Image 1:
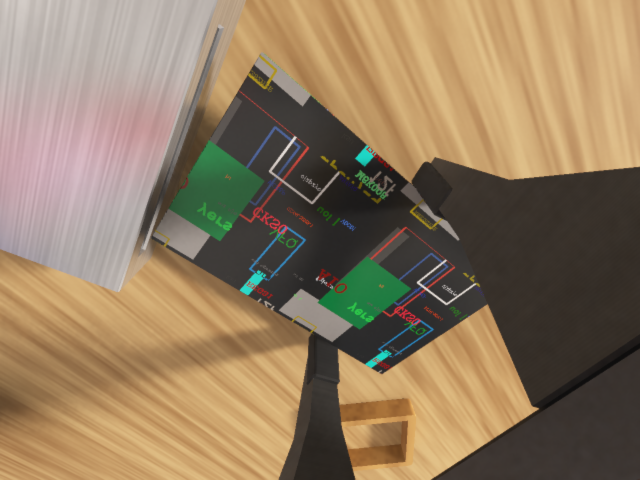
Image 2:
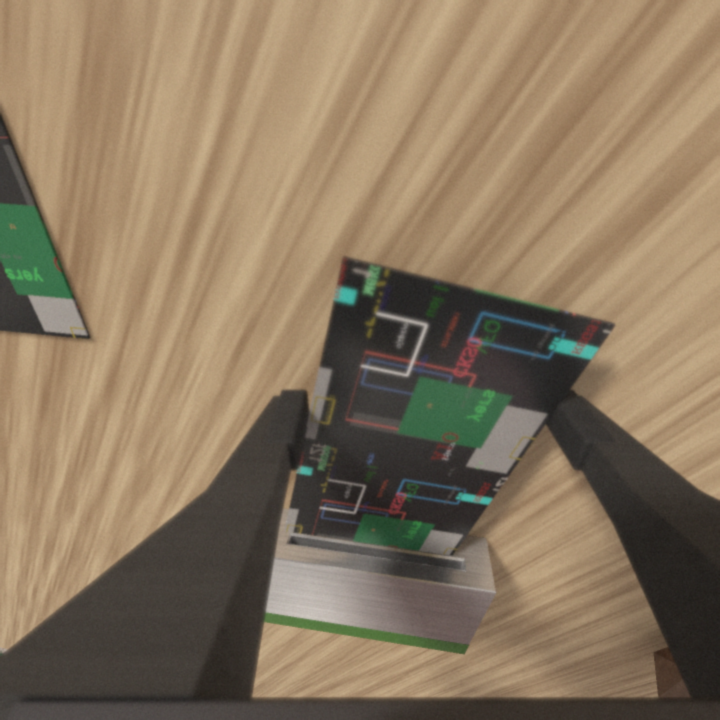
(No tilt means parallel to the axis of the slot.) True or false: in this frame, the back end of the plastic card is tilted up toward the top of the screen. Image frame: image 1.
False

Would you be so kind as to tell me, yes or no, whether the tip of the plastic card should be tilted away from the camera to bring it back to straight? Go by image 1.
Yes

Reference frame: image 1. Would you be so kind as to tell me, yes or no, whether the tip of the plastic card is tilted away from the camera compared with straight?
No

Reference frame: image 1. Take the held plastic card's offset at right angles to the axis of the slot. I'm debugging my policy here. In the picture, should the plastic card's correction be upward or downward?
Downward

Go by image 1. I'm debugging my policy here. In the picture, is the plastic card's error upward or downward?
Upward

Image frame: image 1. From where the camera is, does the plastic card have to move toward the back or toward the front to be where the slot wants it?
back

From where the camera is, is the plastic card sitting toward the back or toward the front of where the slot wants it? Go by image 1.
front

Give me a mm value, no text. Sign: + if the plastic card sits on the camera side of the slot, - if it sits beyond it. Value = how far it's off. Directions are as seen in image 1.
0.8
